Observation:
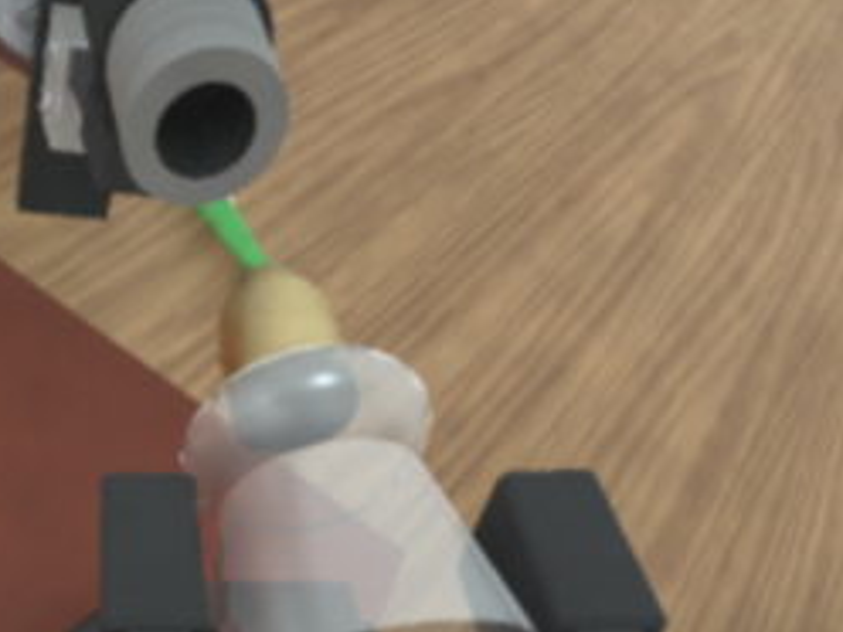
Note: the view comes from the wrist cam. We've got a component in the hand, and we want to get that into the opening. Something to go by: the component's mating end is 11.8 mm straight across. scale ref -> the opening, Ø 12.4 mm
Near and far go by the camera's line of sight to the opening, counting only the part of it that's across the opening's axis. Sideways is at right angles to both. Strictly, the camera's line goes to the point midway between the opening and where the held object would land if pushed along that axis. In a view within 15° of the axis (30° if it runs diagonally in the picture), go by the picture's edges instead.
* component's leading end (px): (261,288)
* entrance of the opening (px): (205,132)
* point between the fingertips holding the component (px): (332,522)
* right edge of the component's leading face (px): (292,277)
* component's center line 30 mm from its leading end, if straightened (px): (333,532)
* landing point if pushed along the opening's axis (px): (211,120)

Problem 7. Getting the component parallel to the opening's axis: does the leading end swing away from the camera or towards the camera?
away
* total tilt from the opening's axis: 2°
